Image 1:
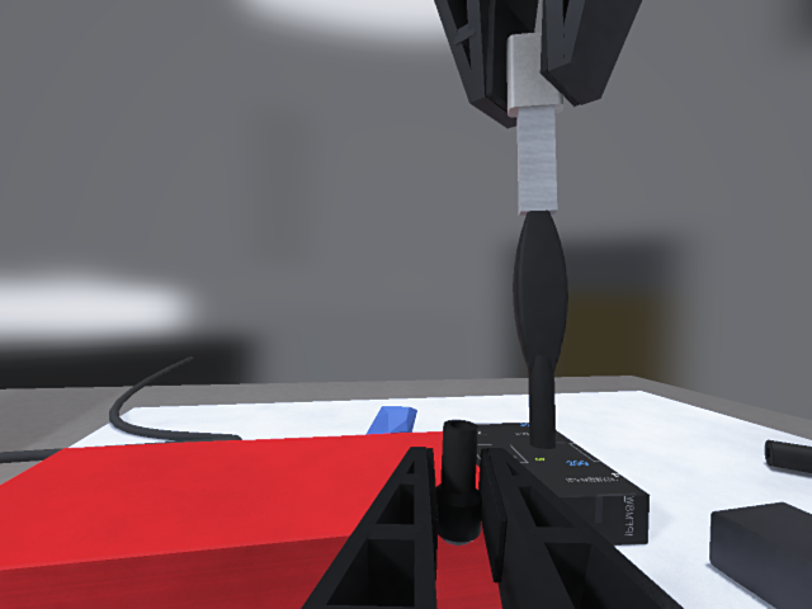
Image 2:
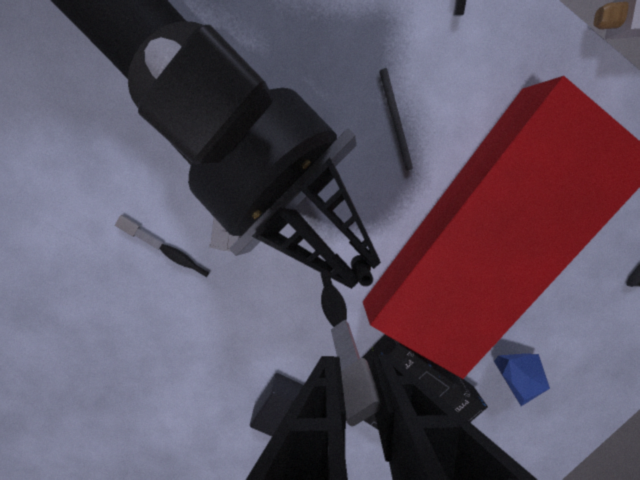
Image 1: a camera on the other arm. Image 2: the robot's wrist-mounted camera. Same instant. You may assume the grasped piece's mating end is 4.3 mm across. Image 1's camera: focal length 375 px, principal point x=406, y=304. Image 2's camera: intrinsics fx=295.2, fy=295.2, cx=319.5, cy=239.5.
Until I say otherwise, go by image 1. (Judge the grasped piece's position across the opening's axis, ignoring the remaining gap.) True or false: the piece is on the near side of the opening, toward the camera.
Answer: True
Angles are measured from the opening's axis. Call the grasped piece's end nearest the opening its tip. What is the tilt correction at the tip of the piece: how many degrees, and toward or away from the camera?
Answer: 6° away from the camera
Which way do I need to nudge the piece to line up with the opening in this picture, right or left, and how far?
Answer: Left, 15.2 mm
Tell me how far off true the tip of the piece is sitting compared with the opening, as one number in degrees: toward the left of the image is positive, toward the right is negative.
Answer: -3°
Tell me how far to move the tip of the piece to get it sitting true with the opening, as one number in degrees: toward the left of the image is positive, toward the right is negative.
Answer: 3°
